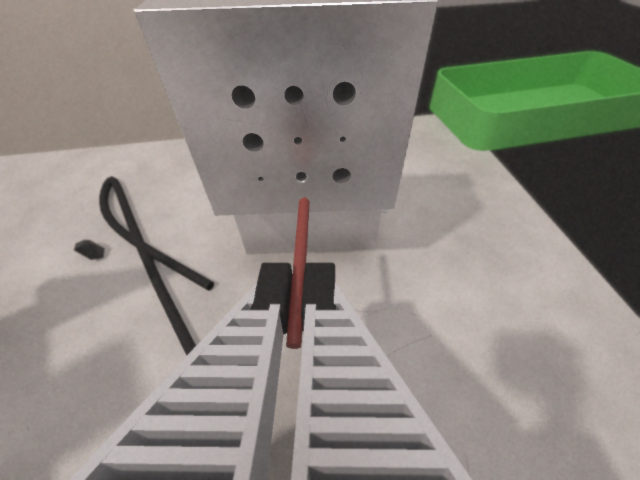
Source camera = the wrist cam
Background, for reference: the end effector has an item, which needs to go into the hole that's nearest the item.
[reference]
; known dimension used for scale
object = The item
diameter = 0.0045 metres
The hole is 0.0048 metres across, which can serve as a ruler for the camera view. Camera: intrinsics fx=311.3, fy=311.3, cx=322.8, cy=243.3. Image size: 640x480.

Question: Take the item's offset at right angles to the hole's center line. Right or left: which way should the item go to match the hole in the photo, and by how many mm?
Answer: Left, 1.5 mm

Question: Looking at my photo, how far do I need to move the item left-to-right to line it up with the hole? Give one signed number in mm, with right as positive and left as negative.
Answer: -1.5 mm

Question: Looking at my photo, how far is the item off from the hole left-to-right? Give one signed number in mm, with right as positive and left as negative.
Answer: +1.5 mm

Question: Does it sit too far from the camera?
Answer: Yes.

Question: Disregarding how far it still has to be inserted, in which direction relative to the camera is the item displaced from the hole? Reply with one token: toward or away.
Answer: away

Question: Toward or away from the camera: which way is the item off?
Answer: Away from the camera

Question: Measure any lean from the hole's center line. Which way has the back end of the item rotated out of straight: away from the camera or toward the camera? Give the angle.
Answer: Away from the camera, 2°

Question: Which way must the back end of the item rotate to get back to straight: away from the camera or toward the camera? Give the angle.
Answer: Toward the camera, 2°

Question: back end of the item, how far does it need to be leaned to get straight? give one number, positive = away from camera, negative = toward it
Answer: -2°

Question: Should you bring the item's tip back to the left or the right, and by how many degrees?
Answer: The left, 3°

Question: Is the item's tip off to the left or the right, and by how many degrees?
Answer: The right, 3°
